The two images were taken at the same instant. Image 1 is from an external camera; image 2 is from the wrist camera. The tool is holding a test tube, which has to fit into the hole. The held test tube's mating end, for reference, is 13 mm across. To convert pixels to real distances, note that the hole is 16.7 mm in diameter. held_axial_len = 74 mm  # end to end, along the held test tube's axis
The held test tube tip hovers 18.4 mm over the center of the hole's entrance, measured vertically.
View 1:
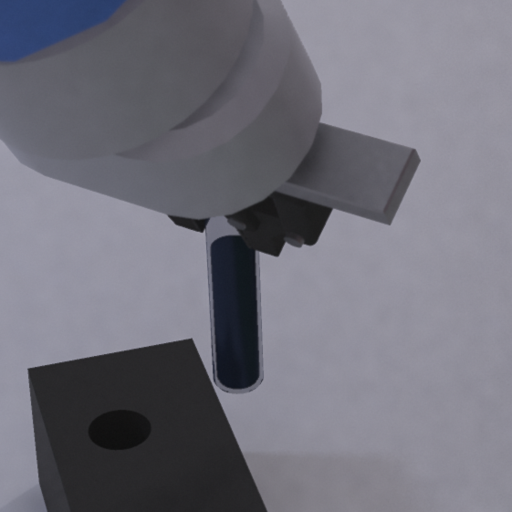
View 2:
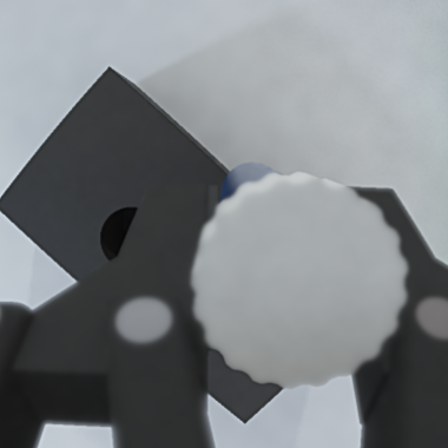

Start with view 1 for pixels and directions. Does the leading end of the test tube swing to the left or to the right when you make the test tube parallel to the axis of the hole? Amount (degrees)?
left, 1°
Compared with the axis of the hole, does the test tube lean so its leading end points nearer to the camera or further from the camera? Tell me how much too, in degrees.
0°
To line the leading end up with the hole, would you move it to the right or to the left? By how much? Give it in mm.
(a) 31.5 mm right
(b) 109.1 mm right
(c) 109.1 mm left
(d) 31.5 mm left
d
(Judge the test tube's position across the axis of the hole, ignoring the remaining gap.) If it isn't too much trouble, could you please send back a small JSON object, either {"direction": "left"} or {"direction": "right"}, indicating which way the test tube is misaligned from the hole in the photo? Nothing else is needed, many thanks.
{"direction": "right"}
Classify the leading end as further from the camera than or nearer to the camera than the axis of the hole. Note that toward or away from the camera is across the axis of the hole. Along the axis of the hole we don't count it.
nearer
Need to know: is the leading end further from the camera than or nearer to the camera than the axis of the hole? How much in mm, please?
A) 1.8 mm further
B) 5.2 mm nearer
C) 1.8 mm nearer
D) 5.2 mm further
B
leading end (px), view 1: (238, 379)
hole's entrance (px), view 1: (119, 429)
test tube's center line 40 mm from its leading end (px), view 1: (232, 250)
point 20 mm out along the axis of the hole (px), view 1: (115, 369)
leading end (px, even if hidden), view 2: (252, 192)
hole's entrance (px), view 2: (131, 239)
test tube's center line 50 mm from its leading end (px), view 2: (273, 233)
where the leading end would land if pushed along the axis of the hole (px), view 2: (247, 185)
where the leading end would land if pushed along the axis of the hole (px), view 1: (240, 435)
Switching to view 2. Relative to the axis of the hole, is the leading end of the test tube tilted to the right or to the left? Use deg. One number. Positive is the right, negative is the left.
1
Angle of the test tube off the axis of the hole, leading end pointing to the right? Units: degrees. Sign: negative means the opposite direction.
1
